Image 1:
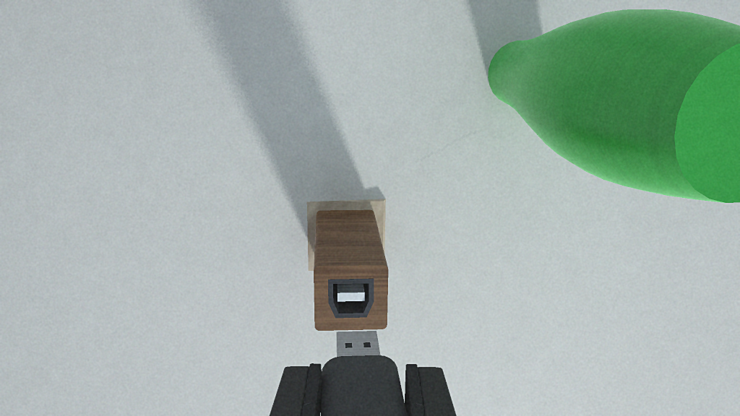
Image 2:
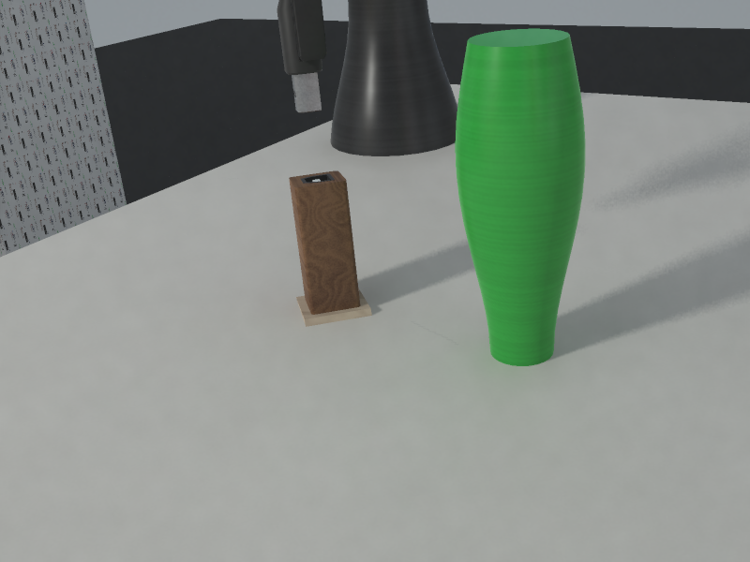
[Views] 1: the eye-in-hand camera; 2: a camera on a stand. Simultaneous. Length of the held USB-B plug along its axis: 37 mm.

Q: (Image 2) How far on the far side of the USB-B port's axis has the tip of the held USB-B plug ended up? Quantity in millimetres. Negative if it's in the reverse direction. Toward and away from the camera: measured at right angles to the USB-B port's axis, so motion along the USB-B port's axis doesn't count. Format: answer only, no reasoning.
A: -0.2

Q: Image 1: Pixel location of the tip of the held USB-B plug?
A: [356, 346]

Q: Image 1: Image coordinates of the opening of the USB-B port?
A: [351, 298]

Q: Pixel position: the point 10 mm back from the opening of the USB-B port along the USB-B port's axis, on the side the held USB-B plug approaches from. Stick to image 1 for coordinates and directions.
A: [352, 318]

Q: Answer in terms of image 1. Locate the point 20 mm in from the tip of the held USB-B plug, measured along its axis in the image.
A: [362, 407]

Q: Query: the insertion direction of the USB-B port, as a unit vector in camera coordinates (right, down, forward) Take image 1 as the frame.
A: [-0.07, -0.30, 0.95]

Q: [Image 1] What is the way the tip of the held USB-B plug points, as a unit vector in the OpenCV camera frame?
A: [-0.07, -0.30, 0.95]

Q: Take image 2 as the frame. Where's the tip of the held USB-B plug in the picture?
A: [308, 110]

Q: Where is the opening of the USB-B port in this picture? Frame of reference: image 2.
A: [317, 178]

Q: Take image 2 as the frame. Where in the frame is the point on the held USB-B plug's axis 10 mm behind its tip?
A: [304, 78]

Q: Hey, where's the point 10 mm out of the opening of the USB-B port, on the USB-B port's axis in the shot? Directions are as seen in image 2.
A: [313, 148]

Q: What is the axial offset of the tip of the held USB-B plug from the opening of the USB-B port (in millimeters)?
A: 22.1 mm

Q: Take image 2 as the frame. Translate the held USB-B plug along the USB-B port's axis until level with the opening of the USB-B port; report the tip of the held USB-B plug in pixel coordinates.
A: [317, 179]

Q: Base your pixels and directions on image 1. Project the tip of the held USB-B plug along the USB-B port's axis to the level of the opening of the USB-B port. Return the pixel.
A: [351, 298]

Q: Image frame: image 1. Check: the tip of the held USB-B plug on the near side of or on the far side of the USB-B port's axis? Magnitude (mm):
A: Far side, 0.1 mm
